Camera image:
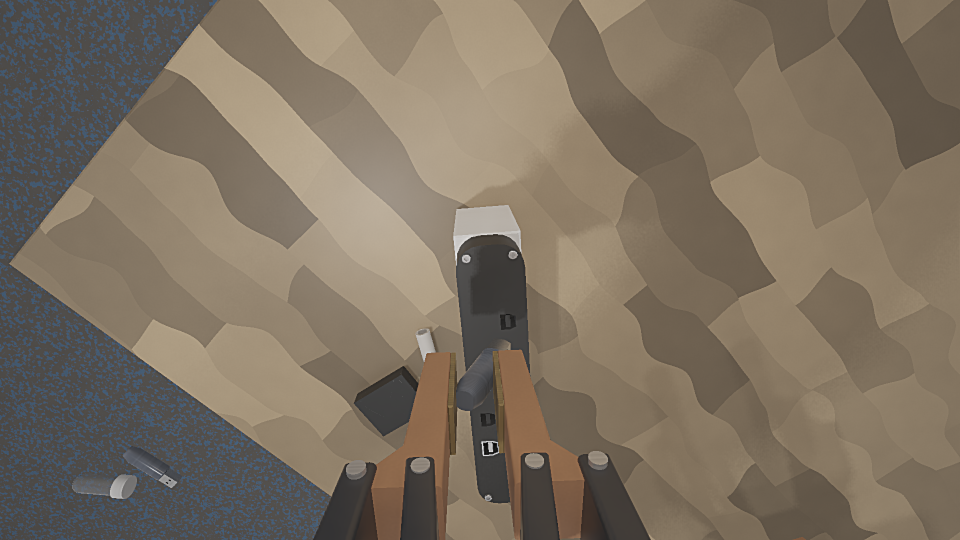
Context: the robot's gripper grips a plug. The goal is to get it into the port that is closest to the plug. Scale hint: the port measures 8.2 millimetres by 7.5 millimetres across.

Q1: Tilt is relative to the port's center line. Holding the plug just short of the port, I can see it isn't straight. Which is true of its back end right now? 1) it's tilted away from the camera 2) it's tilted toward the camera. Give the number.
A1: 2

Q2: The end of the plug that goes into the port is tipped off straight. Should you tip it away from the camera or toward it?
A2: toward

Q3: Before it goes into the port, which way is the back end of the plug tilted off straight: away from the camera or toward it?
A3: The back end is tilted 7° toward the camera.

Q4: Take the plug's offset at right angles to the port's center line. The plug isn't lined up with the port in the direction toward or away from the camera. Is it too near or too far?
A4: Too near

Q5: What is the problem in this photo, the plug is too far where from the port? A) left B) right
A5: A

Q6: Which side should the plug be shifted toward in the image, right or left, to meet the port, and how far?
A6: Right, 5 mm

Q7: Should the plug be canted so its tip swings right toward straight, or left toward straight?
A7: Left

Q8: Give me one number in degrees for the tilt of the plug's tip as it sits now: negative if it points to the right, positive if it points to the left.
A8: -21°
